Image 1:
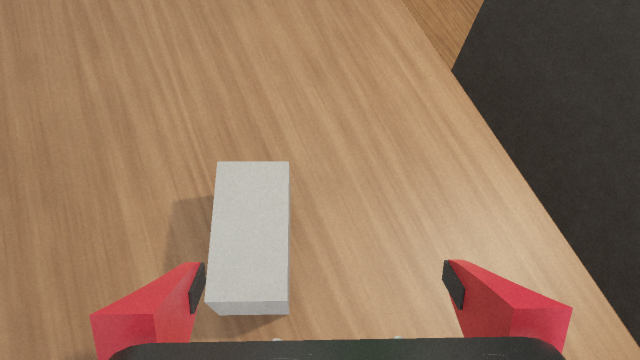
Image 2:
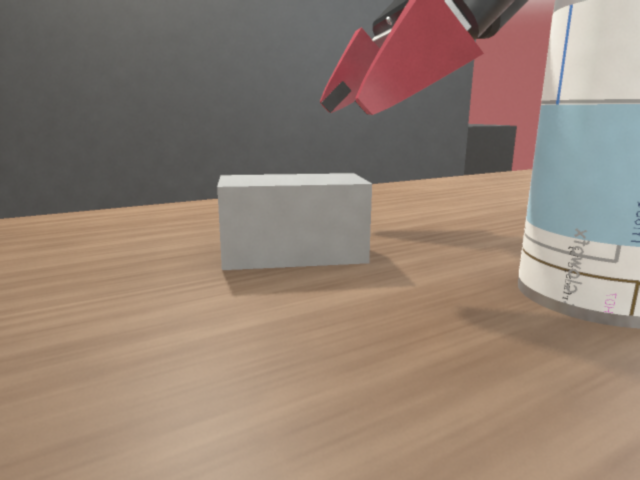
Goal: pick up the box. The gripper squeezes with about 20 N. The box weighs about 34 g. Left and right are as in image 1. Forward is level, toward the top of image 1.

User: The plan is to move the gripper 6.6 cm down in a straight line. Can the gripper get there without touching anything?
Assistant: No.
